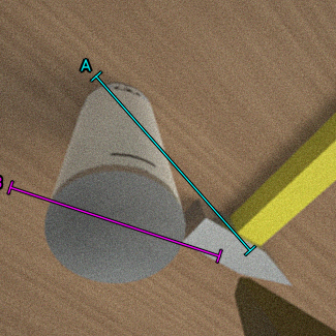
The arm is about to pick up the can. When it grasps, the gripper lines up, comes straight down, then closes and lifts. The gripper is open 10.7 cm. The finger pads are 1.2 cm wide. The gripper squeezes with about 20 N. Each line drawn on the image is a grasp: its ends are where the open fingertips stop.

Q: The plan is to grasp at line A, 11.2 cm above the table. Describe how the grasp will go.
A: A finger catches its edge, and pushes it aside.
